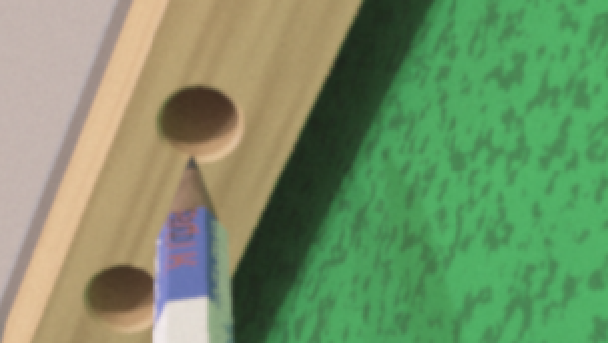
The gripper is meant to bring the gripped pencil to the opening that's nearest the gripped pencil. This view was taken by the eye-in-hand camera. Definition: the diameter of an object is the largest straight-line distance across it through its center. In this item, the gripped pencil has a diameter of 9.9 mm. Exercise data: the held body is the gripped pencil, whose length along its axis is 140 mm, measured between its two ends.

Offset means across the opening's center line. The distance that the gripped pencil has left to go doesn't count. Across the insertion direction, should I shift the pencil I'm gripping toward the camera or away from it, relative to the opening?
I should shift it toward the camera.

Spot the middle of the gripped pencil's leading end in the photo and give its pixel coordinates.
(192, 158)

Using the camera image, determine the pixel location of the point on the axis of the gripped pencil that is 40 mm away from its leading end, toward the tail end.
(192, 314)

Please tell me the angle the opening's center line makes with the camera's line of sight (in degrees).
28°

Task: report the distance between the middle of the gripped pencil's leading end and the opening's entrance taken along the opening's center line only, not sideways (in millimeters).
10.4 mm

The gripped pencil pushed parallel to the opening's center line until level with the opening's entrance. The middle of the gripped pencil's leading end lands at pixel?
(192, 126)

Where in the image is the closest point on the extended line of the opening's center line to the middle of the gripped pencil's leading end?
(200, 155)

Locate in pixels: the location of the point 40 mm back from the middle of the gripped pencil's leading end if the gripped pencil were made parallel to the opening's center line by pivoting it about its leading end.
(192, 314)
